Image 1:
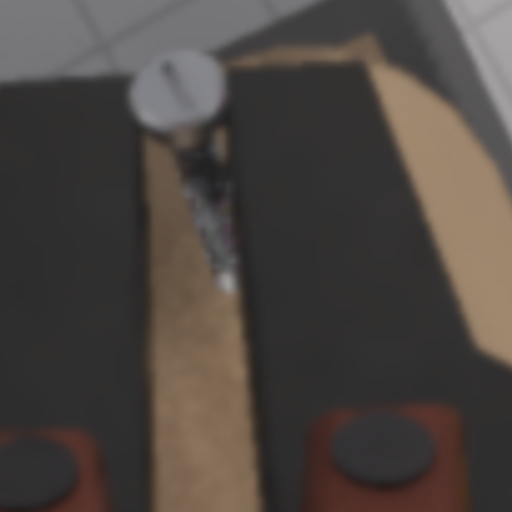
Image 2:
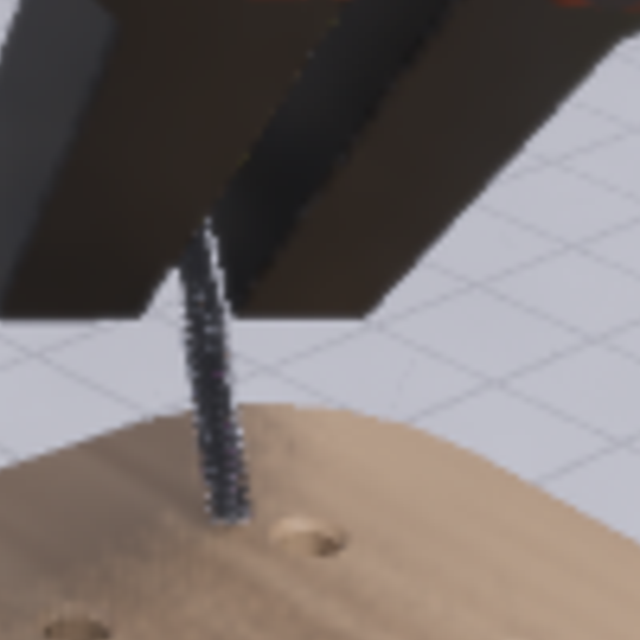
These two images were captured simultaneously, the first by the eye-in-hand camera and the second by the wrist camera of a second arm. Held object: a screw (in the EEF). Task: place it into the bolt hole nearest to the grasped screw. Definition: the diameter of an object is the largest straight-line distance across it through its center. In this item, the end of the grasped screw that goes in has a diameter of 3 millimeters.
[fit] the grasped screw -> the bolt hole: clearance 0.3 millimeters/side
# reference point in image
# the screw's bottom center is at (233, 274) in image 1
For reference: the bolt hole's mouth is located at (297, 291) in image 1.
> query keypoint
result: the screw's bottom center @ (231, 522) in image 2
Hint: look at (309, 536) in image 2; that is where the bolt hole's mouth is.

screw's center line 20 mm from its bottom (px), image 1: (188, 123)
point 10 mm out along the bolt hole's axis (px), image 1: (294, 283)
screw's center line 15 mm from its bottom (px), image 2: (194, 256)
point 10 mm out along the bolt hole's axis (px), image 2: (324, 377)
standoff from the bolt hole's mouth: 0.7 mm
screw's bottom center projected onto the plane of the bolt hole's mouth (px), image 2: (230, 532)
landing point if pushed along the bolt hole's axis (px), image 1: (234, 275)
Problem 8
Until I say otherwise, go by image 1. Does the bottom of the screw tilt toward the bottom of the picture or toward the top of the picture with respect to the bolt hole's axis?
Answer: down
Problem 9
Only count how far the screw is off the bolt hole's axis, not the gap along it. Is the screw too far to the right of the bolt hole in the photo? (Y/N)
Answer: N
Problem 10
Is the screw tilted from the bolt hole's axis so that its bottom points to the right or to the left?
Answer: right
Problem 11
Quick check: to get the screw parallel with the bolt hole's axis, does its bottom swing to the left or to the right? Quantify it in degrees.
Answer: left, 5 deg
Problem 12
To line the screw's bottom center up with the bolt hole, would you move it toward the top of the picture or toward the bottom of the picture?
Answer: down
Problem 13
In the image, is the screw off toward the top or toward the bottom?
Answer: Top
